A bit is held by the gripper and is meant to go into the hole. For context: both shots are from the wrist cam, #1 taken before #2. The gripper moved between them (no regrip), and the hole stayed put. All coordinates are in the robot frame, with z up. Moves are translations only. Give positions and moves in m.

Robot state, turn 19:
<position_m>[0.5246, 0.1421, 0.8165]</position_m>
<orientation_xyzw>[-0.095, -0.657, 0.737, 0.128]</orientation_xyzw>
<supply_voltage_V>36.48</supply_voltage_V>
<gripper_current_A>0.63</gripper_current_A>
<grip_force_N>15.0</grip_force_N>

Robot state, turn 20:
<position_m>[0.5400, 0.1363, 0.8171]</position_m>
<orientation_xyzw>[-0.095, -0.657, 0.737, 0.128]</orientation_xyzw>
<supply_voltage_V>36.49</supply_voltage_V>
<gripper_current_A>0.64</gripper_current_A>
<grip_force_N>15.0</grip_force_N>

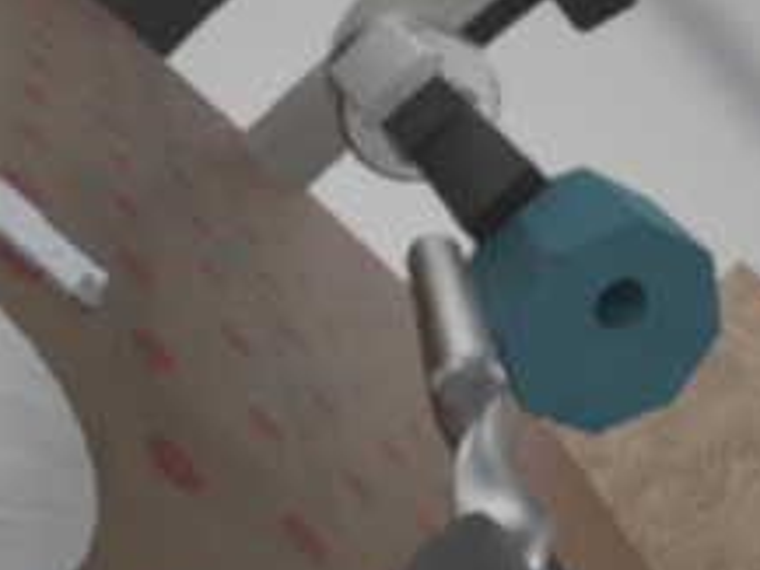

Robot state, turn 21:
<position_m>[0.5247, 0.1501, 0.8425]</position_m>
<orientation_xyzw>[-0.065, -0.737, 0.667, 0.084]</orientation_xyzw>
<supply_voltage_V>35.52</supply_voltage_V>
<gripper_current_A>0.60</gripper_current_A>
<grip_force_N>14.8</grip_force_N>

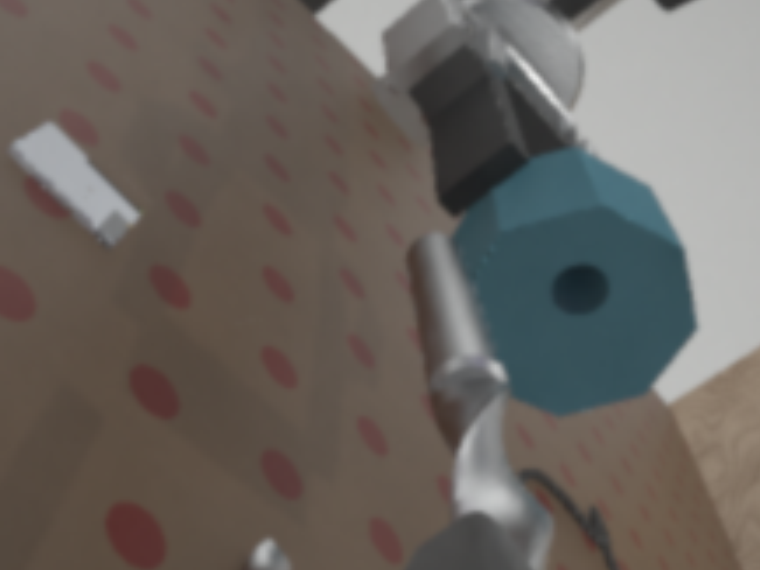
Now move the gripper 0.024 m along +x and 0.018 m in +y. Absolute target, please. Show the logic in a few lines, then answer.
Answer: Now at [0.5247, 0.1501, 0.8425]
Move by [0.0240, 0.0180, 0.0000]
x: 0.5247 + 0.0240 = 0.5487
y: 0.1501 + 0.0180 = 0.1681
z: 0.8425 + 0.0000 = 0.8425
Answer: [0.5487, 0.1681, 0.8425]
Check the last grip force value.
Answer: 14.8 N
